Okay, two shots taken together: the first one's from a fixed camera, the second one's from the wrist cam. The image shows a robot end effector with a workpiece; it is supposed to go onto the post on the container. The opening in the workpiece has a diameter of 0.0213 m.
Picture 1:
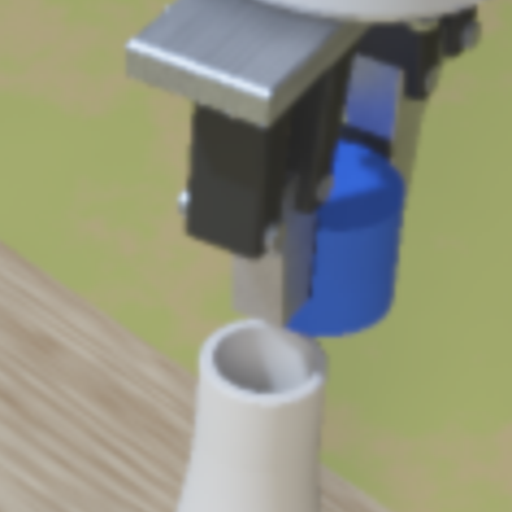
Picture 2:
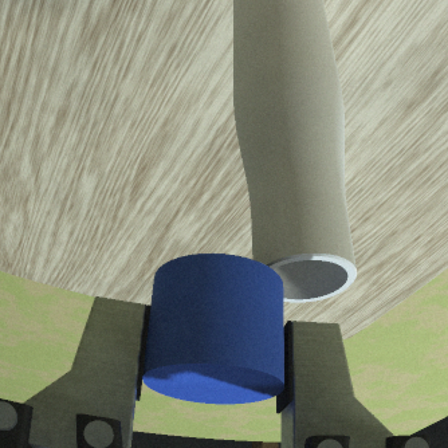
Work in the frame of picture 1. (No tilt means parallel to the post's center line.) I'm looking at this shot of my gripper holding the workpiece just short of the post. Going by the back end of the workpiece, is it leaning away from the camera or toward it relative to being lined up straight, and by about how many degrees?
Away from the camera, 3°

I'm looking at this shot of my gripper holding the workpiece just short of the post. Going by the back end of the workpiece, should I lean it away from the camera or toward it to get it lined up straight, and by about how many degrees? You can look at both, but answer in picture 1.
Toward the camera, 3°

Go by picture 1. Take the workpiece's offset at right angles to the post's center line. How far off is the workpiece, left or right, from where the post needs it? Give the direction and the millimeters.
8 mm right

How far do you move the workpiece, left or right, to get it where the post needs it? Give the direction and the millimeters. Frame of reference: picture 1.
8 mm left

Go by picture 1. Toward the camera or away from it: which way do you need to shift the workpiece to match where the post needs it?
Toward
